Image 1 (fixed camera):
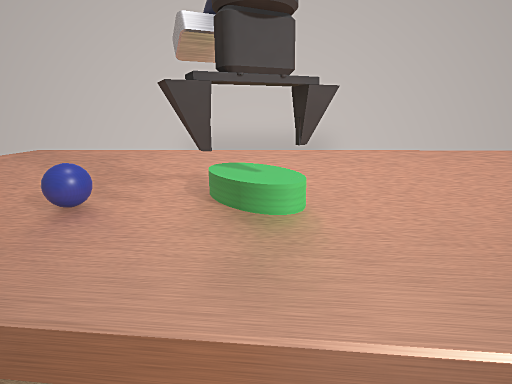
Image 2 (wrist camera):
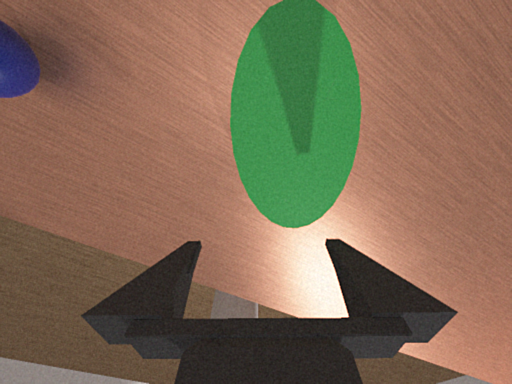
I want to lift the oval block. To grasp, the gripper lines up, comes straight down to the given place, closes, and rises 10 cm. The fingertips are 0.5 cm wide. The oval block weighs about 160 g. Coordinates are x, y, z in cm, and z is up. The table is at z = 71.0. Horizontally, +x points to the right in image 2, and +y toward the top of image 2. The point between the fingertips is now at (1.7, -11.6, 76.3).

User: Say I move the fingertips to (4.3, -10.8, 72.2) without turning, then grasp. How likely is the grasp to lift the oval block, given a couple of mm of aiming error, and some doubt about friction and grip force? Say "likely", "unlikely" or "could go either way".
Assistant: could go either way

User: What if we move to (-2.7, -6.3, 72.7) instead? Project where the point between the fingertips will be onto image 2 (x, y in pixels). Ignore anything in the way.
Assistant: (192, 135)

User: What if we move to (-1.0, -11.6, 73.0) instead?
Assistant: (225, 208)

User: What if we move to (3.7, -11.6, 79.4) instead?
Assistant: (309, 293)
